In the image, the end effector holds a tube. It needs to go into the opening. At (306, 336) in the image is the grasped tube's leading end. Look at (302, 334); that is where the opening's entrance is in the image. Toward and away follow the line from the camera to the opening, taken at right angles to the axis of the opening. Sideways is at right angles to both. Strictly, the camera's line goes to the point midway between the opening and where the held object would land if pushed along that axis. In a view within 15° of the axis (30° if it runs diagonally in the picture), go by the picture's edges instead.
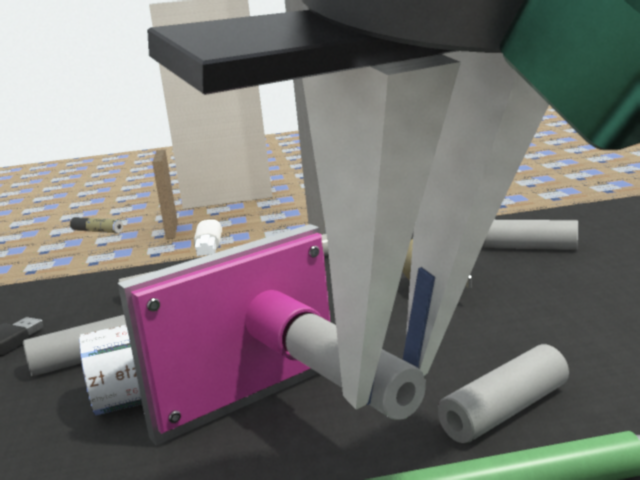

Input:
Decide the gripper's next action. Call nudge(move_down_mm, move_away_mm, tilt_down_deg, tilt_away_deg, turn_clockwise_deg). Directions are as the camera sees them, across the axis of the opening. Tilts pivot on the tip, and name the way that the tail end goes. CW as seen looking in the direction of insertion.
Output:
nudge(0.0, 0.1, 0, 0, 0)
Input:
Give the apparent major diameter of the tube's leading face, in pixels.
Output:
48 px
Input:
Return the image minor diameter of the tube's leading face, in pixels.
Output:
36 px
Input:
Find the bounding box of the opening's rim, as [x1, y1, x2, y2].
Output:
[281, 311, 321, 357]
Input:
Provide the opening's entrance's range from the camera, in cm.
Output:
25.7 cm
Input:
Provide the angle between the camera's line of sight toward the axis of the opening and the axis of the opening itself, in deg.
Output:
39.8°
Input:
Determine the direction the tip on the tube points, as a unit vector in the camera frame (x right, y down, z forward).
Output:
[-0.58, -0.21, 0.79]
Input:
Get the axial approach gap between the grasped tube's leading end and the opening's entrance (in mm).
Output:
2.8 mm
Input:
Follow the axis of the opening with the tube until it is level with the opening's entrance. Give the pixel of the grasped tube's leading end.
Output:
(301, 334)
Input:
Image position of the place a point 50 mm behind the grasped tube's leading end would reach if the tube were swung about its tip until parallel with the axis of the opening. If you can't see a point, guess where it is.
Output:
(398, 389)
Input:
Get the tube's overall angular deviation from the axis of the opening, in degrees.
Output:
0.1°
